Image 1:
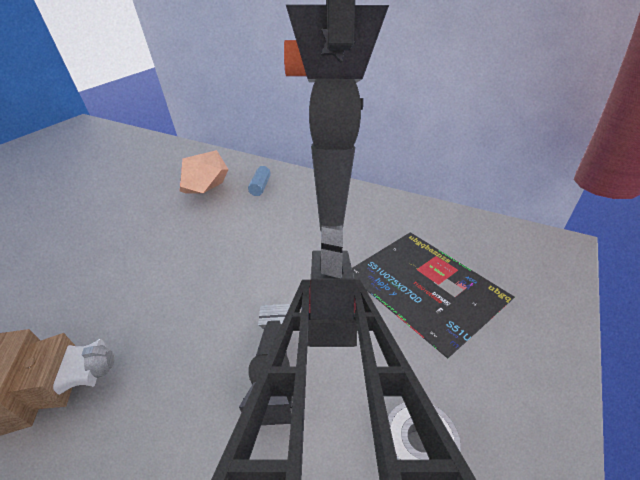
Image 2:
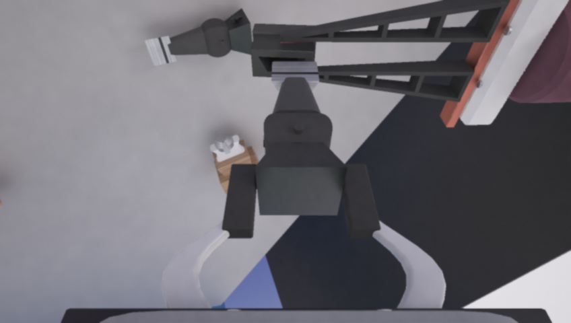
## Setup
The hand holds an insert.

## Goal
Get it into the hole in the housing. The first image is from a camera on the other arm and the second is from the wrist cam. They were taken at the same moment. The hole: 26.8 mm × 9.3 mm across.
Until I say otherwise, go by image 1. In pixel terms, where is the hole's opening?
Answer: [331, 263]
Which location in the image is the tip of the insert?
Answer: [330, 265]
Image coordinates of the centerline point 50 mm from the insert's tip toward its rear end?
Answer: [332, 141]
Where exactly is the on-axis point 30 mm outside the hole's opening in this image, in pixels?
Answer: [331, 195]
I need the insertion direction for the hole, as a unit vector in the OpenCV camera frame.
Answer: [0.00, 0.96, 0.29]
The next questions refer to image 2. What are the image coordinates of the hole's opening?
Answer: [281, 64]
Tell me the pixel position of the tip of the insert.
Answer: [294, 67]
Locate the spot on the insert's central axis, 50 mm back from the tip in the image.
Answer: [296, 125]
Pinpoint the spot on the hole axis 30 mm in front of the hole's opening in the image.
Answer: [277, 96]
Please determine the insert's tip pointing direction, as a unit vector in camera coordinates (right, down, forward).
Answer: [0.00, -0.73, 0.68]
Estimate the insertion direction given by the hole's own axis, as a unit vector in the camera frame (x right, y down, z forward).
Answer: [0.07, -0.73, 0.68]
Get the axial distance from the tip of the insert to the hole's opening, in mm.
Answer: 2 mm
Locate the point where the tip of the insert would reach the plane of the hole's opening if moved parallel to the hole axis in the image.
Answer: [294, 66]
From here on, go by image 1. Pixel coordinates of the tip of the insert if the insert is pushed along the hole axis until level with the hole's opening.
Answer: [330, 269]
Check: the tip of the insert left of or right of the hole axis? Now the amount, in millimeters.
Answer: 0 mm
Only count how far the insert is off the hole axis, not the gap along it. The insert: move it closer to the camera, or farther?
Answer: Farther
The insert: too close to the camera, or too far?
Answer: Too close
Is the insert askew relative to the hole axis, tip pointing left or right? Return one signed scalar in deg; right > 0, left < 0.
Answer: -1
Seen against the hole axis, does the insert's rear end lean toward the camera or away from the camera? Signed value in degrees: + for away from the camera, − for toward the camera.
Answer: -4
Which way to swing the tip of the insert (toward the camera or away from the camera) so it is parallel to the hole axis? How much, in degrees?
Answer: toward, 4 deg
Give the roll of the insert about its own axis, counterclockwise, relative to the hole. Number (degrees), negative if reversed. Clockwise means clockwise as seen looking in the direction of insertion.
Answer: 0
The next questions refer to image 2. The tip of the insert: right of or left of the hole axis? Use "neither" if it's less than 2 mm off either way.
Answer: right
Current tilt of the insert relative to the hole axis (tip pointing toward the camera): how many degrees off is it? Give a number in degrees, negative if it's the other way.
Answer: -1
